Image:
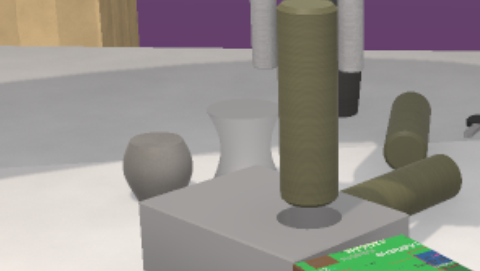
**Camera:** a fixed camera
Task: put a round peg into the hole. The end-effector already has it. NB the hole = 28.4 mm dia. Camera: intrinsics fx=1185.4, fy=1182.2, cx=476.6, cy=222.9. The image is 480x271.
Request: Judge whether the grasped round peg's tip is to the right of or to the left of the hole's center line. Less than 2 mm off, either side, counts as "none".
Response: none
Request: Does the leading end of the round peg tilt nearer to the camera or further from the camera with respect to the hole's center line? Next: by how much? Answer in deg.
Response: 0.5 degrees further
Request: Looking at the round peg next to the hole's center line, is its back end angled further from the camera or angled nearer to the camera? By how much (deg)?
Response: 0.5 degrees nearer
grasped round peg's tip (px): (309, 199)
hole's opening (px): (309, 216)
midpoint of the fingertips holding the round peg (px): (308, 67)
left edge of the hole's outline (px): (276, 217)
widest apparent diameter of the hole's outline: 65 px
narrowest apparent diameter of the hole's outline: 24 px
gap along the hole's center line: 8.0 mm
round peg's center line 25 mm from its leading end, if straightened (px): (308, 144)
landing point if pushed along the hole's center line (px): (309, 216)
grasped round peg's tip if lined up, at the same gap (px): (309, 199)
